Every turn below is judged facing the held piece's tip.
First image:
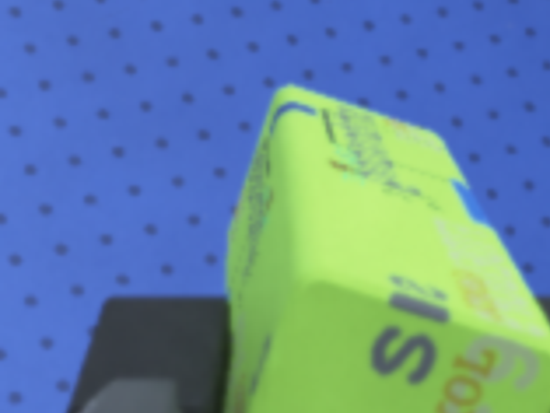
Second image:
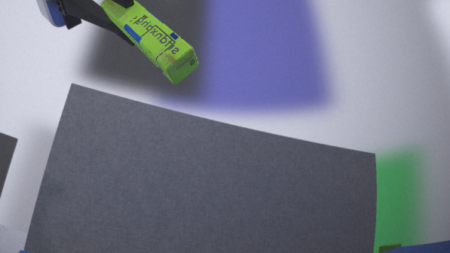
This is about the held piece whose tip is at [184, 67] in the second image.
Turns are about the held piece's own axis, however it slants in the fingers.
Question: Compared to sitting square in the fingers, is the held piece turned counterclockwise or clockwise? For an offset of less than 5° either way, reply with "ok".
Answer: counterclockwise
